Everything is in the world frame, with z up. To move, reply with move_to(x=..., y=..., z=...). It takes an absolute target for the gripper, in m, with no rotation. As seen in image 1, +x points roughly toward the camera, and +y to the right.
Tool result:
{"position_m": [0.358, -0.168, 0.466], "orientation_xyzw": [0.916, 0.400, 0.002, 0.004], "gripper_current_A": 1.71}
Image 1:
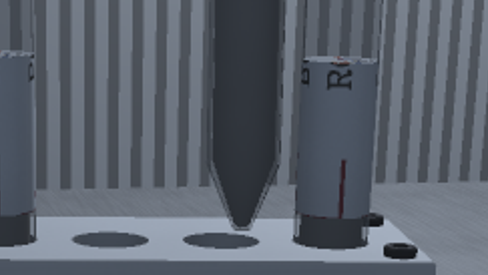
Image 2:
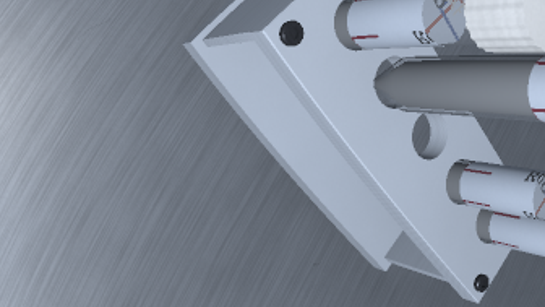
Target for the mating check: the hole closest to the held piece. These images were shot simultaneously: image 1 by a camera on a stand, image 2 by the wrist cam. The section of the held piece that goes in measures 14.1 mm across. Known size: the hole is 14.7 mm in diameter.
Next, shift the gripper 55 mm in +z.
move_to(x=0.358, y=-0.168, z=0.521)
